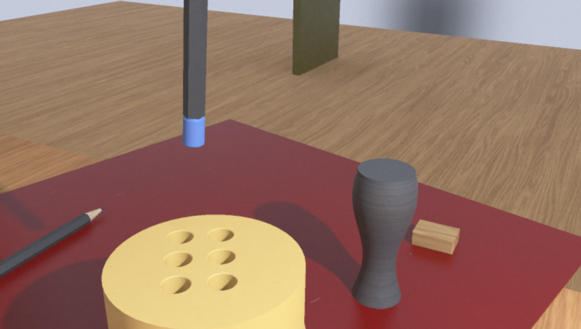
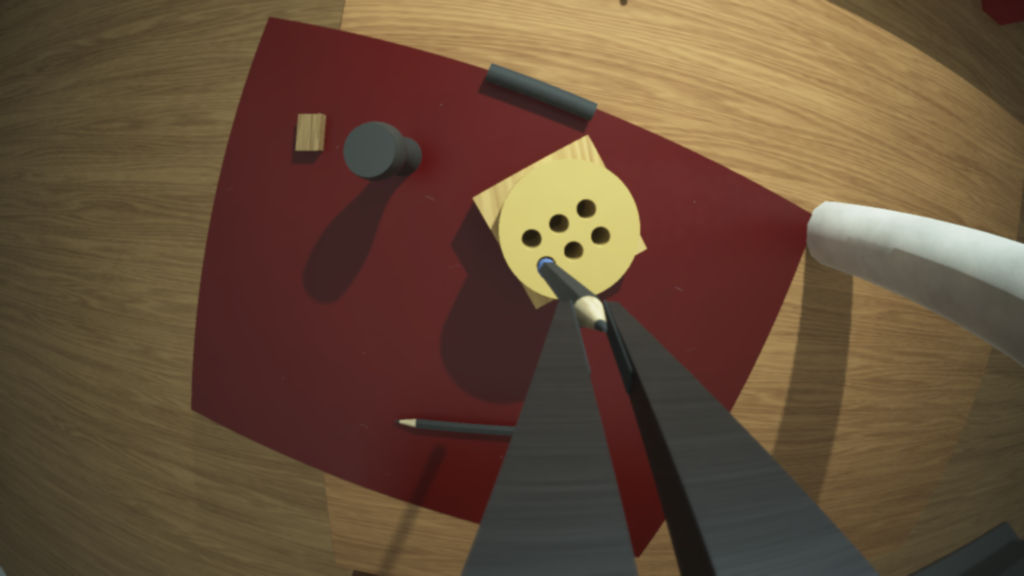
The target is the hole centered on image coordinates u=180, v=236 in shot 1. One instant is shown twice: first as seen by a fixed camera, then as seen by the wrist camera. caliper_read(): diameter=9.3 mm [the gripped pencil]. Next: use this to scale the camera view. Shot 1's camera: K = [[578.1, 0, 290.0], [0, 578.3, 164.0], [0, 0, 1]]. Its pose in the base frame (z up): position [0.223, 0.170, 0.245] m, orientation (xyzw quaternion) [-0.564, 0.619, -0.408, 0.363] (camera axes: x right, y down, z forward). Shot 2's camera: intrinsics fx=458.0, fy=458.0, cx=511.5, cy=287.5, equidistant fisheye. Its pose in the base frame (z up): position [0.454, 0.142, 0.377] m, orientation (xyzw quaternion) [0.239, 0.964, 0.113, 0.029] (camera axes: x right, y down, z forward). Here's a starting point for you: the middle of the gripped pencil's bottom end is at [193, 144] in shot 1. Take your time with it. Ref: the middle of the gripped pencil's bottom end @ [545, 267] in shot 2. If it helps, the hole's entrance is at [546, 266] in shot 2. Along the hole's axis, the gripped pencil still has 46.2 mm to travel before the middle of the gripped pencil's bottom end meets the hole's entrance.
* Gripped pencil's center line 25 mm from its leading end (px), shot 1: [194, 89]
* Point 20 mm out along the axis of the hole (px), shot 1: [177, 198]
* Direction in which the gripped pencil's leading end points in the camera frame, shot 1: [-0.09, 0.89, 0.45]
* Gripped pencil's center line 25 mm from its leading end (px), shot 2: [550, 273]
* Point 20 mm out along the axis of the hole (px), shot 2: [549, 272]
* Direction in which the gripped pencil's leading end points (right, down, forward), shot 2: [-0.02, -0.14, 0.99]
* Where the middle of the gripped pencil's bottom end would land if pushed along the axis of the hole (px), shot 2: [540, 253]
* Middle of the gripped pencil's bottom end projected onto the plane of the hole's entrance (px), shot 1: [199, 236]
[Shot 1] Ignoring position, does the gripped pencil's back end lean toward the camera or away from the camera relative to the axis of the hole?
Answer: Toward
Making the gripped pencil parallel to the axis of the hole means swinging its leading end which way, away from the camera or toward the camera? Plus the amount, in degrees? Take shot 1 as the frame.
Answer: 3.9° toward
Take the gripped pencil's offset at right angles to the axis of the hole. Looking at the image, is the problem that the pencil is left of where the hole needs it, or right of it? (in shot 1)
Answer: It's right of it.
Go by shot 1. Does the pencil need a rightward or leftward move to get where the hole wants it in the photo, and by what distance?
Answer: Leftward, 8.7 mm
